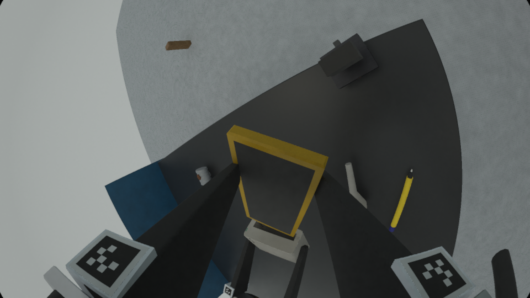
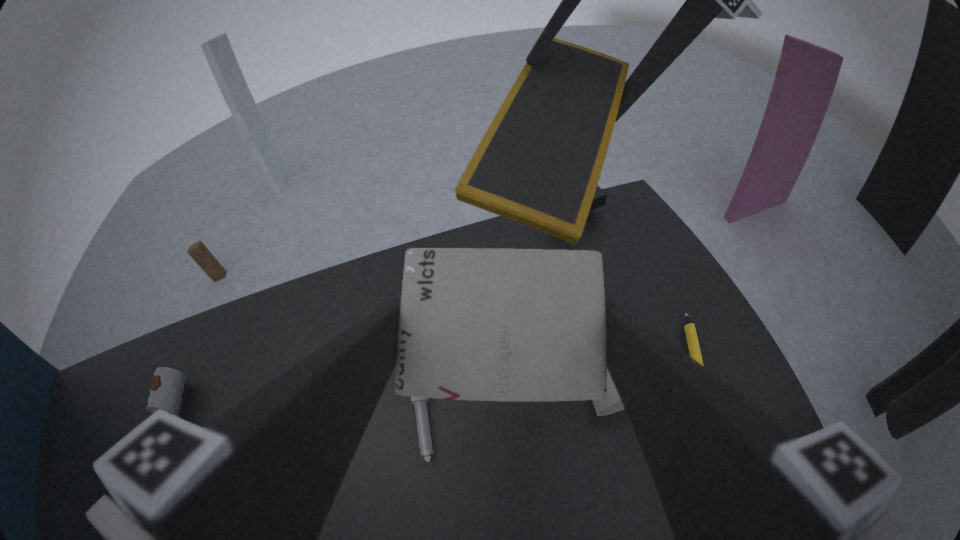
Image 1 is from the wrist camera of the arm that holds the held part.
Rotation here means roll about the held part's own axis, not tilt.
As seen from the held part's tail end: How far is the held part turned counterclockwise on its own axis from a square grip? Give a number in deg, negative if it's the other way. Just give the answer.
-22
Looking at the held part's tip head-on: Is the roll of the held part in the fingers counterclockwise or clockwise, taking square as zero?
Counterclockwise
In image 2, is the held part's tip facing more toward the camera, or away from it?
Toward
